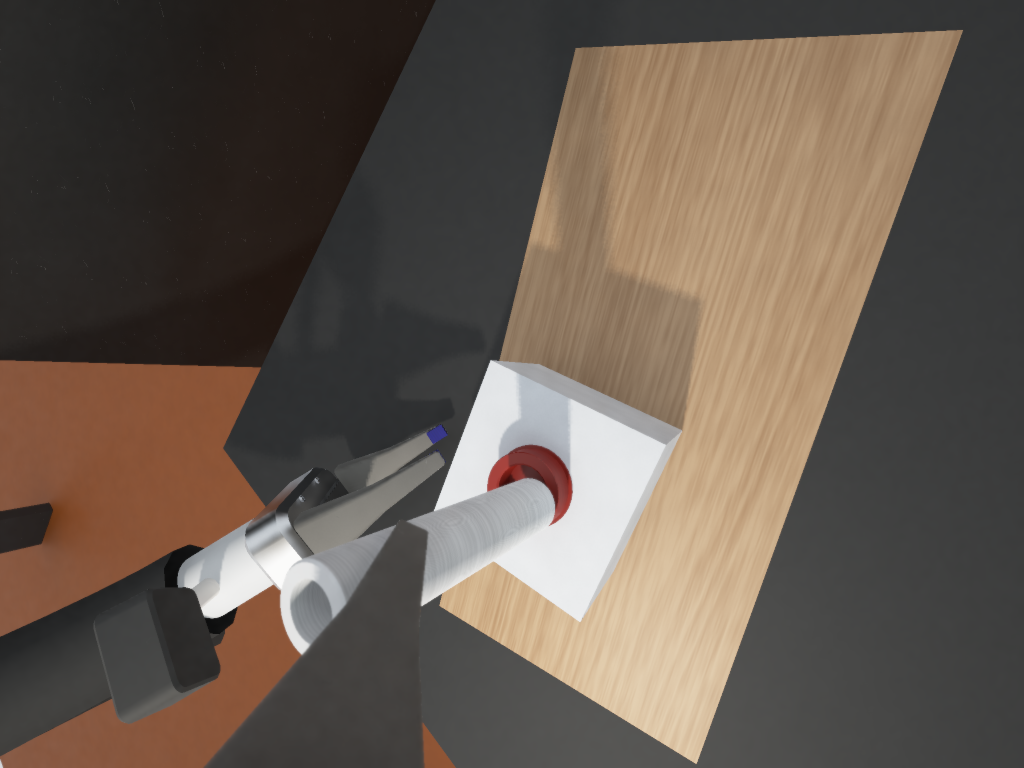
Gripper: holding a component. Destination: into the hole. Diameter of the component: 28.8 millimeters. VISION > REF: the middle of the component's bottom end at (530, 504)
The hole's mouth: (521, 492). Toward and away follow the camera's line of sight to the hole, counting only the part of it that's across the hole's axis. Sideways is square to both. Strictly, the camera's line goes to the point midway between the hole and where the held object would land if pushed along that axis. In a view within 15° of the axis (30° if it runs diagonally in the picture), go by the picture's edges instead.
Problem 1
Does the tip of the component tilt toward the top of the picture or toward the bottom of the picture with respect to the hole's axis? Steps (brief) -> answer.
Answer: Tip at (530, 504)
50 mm back along its center line: (478, 530)
If it were straight, that would be at (482, 533)
The difference has a component of 4.8 px toward the top of the picture
At about 2.34 px/mm, that's 4.8 / 2.34 = 2.1 mm
Its tail end leans asin(2.1 / 50) = 2° that way, so its tip points toward the bottom of the picture
So: Down
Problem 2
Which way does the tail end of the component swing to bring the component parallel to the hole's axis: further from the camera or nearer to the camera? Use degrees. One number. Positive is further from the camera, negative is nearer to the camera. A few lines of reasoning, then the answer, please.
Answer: If it were straight, the component would be seen about 29° from end-on
It's seen about 31° from end-on
Its tail end leans 31 - 29 = 2° further from the camera, so its tip points nearer to the camera
So: -2
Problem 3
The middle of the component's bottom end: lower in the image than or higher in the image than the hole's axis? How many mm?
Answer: 8.4 mm lower
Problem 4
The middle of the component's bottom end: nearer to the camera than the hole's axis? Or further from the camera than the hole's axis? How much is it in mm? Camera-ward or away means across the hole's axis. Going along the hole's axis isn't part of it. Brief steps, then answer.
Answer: Tip at (530, 504), hole at (521, 492)
Gap along the axis ≈ 4.4 mm
Pushed straight in, it lands at (533, 502)
Its miss has a component of 6.0 px nearer to the camera
Scale that way ≈ 1.59 px/mm
Offset = 6.0 / 1.59 = 3.8 mm
So: 3.8 mm nearer
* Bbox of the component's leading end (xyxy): [507, 478, 555, 531]
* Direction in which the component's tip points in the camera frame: [0.48, 0.00, 0.87]
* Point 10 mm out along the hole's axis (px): (513, 496)
